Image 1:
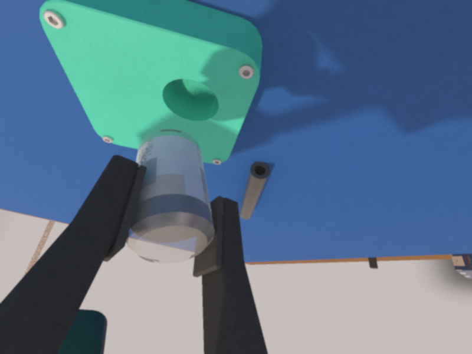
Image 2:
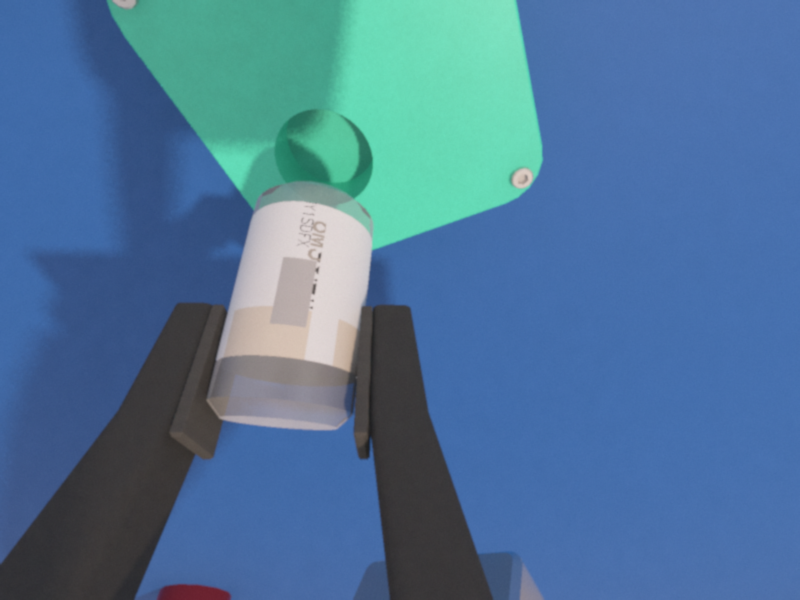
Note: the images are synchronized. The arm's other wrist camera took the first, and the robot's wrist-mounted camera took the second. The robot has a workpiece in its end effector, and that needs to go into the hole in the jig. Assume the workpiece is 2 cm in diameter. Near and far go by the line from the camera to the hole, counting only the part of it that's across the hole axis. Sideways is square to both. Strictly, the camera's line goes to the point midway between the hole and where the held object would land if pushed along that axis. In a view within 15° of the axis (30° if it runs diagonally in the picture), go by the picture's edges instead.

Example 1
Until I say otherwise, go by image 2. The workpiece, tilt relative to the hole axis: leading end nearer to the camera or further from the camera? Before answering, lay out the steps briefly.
If it were straight, the workpiece would be seen about 32° from end-on
It's seen about 56° from end-on
Its rear end leans 56 - 32 = 24° further from the camera, so its leading end points nearer to the camera
=> Nearer

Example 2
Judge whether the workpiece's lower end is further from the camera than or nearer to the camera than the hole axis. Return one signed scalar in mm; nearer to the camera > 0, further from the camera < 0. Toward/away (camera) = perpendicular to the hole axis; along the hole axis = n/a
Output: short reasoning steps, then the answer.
Image 2: leading end at [317, 211], hole at [324, 161]
Image 1: leading end at [170, 151], hole at [190, 102]
Let g be the gap along the axis, d the offset away from image 2's camera, and s the offset to the right in image 2
s ≈ 1.9 mm
In image 2 it looks 8.3 mm out along the axis: 0.42 g + 0.91 d - 0.02 s = 8.3
In image 1 it looks 17.4 mm out along the axis: 0.74 g - 0.51 d - 0.44 s = 17.4
Solving: g = 23.5 mm, d = -1.7 mm
=> 1.7

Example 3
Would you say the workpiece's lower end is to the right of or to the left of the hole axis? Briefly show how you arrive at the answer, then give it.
Leading end at [317, 211], hole at [324, 161]
Gap along the axis ≈ 23.5 mm
Pushed straight in, it lands at [335, 157]
Its miss has a component of 9.0 px to the right
Scale that way ≈ 4.75 px/mm
Offset = 9.0 / 4.75 = 1.9 mm
=> Right
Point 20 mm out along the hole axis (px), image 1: [180, 145]
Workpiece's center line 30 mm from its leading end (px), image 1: [172, 226]
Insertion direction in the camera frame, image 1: [0.10, -0.89, 0.45]
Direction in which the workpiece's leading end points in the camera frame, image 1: [-0.21, -0.69, 0.70]
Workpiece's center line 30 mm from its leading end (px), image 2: [287, 383]
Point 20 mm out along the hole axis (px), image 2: [307, 205]
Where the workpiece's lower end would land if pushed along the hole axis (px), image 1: [184, 100]

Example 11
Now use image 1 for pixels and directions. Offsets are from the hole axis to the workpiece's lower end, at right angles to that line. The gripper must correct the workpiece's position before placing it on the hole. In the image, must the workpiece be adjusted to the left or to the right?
To the right

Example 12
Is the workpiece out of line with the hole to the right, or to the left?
left
